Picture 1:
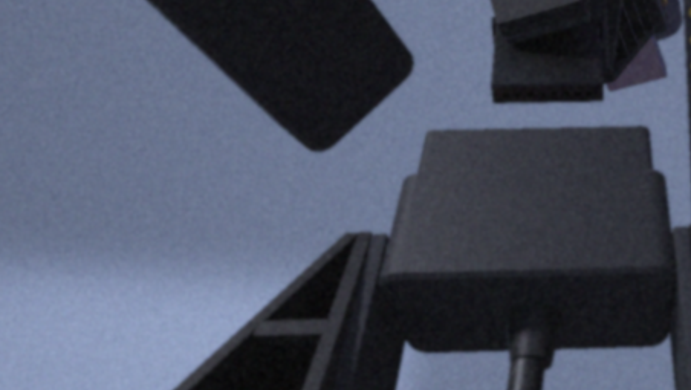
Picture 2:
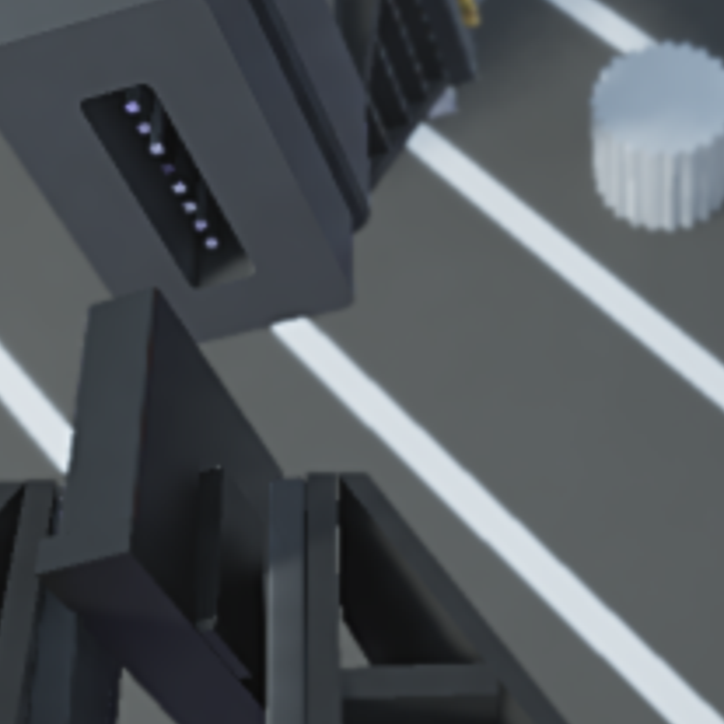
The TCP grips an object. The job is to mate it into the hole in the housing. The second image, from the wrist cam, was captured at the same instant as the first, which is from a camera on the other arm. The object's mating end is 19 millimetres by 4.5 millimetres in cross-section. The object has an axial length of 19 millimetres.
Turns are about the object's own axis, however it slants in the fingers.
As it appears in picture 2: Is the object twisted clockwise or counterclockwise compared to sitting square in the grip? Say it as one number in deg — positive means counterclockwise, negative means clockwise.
20
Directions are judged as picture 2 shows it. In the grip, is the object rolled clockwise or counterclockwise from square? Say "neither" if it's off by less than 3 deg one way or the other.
Counterclockwise
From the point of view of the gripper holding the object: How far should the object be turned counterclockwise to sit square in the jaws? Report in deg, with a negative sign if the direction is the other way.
-20
